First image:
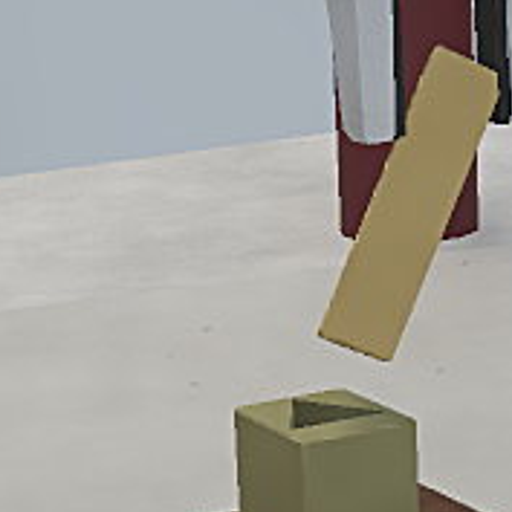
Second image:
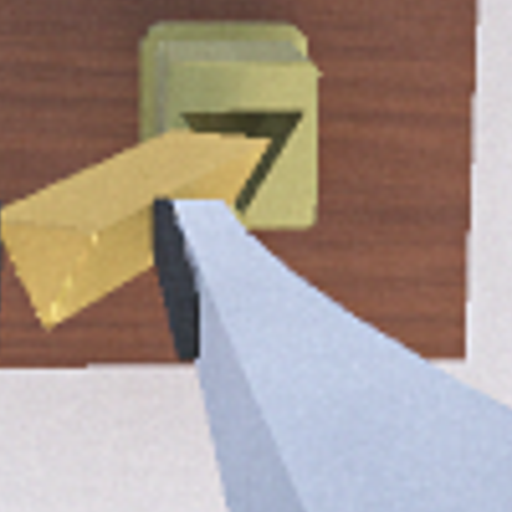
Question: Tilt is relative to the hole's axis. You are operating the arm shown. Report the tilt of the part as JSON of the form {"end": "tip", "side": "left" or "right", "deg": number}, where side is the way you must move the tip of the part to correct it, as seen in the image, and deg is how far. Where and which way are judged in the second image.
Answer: {"end": "tip", "side": "left", "deg": 29}

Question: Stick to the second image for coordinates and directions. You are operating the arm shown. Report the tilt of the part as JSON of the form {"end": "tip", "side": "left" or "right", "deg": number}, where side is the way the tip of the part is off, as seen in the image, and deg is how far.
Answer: {"end": "tip", "side": "right", "deg": 29}

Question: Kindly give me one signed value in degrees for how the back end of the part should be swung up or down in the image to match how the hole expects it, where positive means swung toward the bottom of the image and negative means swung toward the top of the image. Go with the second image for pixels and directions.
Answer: -2°

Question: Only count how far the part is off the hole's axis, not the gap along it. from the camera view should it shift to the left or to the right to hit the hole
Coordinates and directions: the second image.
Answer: to the right

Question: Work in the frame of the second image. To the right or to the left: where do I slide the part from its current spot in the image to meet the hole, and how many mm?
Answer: To the right, 4 mm

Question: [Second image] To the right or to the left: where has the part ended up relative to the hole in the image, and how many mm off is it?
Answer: To the left, 4 mm
